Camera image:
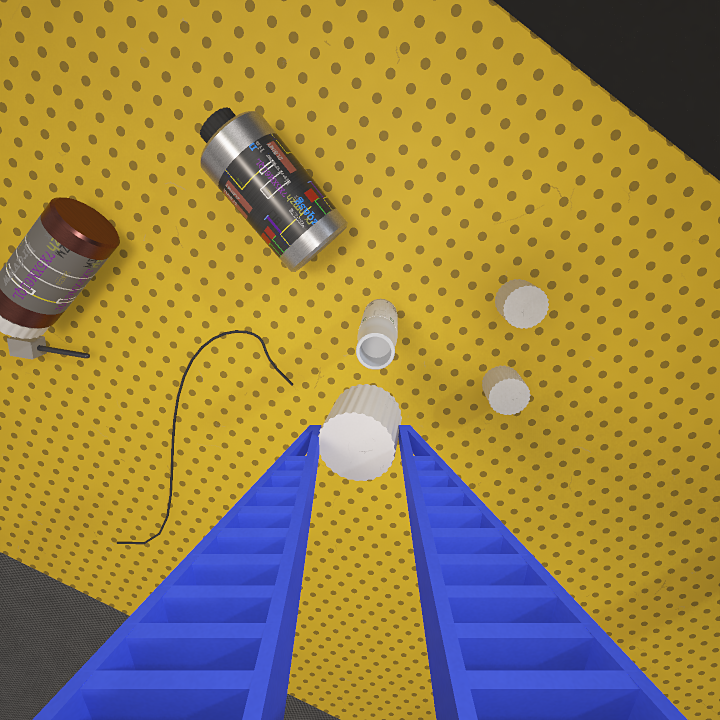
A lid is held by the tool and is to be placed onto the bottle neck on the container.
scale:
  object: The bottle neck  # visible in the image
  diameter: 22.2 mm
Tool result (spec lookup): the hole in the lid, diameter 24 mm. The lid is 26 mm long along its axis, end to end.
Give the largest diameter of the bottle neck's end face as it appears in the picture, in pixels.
37 px
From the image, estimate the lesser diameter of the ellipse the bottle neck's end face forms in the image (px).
35 px
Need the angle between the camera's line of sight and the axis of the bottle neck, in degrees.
20°
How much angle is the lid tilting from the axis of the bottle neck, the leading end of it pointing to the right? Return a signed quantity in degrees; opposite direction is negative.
+6
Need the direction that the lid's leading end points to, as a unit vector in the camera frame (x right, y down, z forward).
[0.19, -0.34, 0.92]
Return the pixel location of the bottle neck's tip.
(375, 351)
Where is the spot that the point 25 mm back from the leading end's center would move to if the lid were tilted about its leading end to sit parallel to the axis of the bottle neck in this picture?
(362, 447)
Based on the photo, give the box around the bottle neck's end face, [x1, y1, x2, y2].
[356, 334, 394, 369]
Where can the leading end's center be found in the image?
(367, 415)
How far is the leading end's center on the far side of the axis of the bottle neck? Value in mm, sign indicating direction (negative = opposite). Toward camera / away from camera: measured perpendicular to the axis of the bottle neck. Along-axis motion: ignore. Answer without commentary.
+6
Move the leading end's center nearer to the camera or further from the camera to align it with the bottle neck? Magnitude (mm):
Nearer, 6 mm
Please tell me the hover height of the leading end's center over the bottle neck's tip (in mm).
64 mm
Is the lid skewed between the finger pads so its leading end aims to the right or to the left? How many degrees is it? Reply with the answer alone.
Right, 11°
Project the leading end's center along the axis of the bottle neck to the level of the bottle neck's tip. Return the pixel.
(374, 361)
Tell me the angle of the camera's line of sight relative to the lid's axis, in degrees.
30°
